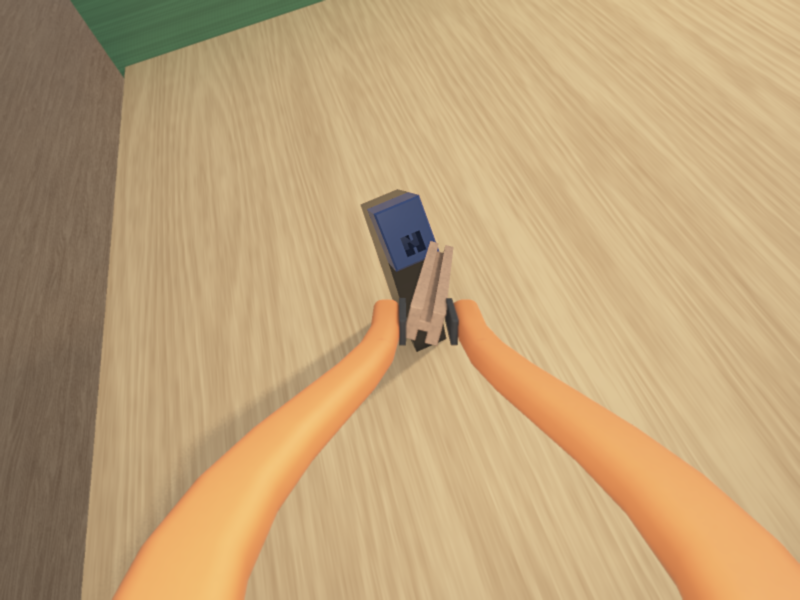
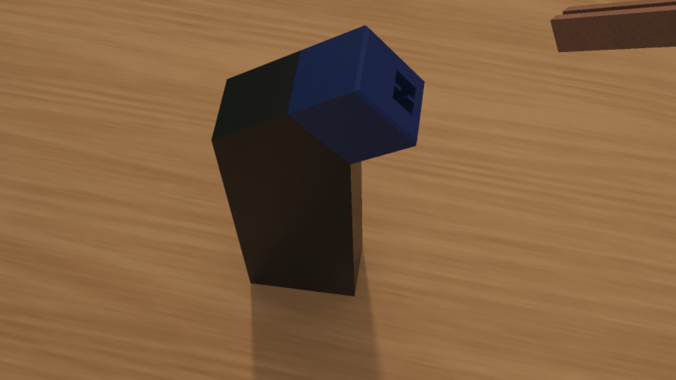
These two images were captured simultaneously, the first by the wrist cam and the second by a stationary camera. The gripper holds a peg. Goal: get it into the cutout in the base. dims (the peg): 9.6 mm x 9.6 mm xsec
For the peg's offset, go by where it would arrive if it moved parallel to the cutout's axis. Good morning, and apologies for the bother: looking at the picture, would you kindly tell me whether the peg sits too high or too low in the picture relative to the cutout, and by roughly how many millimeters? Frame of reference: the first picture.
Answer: Too high, by 4.3 mm
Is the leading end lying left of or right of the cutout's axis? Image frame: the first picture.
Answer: Left
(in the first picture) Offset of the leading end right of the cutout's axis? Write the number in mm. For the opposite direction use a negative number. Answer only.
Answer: -1.6
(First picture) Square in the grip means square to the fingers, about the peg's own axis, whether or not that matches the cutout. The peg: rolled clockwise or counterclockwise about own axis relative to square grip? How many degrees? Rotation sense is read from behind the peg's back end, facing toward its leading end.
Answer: 12 degrees clockwise
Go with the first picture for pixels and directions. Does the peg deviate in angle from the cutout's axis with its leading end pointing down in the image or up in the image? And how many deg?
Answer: 5 degrees up
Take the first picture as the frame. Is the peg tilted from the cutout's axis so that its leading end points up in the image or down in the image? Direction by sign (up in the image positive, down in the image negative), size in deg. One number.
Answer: 5
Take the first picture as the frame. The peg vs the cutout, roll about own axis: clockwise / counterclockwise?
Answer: Clockwise
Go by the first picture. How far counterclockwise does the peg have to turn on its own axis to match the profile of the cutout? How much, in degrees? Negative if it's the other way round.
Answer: 33
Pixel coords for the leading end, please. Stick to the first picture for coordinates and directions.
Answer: (439,255)
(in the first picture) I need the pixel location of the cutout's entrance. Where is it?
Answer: (413,243)
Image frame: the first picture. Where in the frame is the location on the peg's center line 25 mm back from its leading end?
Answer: (435,273)
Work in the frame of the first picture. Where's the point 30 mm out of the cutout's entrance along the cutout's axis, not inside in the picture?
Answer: (427,253)
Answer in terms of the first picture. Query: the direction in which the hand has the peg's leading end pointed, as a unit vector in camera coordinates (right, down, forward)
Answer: [0.13, -0.35, 0.93]
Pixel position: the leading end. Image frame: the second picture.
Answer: (562,29)
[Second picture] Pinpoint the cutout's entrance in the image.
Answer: (404,92)
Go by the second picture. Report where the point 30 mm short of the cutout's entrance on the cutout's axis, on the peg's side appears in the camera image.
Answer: (486,66)
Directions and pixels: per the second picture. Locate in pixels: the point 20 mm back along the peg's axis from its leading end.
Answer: (627,24)
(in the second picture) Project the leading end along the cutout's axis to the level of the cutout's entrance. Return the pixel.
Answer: (396,85)
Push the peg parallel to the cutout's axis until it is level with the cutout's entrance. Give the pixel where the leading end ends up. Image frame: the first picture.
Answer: (410,235)
